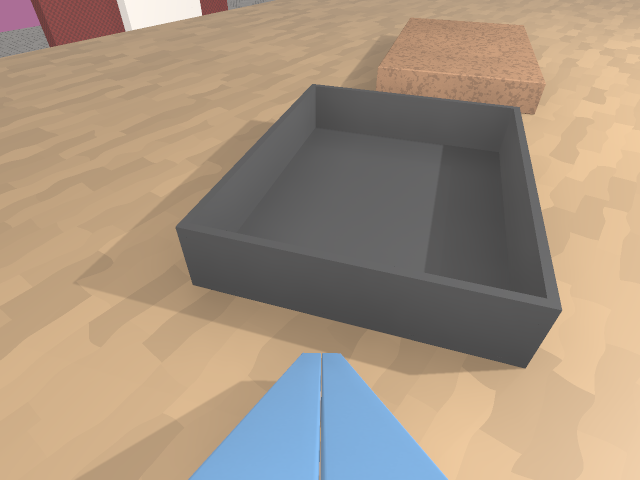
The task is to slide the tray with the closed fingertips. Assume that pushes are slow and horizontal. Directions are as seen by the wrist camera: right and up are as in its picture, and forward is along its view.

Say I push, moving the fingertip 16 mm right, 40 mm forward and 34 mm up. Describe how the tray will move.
It slides along with almost no turn.

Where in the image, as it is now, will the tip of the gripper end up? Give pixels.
(357, 271)

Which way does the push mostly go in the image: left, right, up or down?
up
